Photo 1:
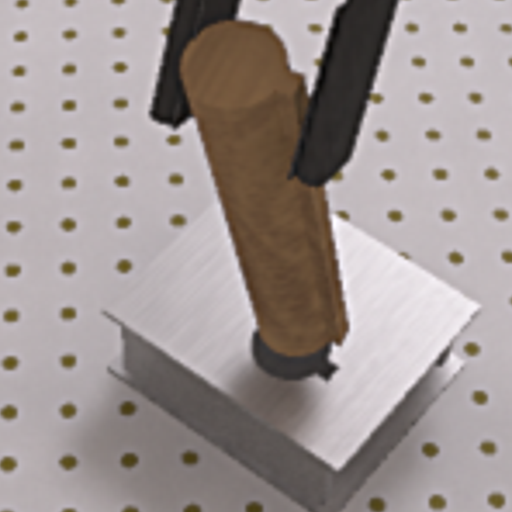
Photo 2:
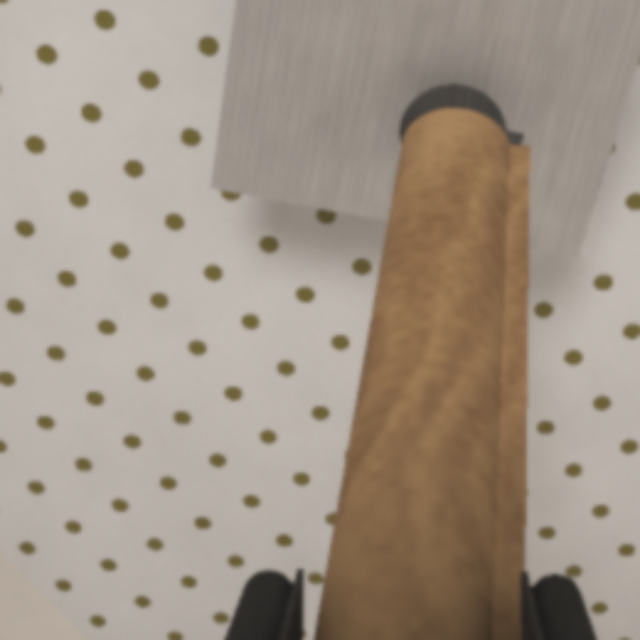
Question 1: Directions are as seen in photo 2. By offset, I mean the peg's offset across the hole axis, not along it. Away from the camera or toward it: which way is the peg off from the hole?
toward

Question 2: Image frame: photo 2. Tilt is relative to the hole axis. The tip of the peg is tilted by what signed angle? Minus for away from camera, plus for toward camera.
+13.1°

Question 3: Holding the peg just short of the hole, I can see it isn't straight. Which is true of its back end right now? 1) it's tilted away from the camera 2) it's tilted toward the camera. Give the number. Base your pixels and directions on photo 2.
1

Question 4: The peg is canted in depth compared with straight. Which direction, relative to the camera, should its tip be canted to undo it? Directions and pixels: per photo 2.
Away from the camera

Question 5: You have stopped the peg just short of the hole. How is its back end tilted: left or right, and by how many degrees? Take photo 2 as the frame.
Left, 4.8°

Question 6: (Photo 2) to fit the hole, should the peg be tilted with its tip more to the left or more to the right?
left

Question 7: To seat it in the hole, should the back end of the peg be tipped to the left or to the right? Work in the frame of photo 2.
right

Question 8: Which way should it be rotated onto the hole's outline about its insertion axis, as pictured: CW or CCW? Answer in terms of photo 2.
CW

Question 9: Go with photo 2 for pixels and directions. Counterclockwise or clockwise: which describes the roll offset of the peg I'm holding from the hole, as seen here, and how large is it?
Counterclockwise, 10.8°.
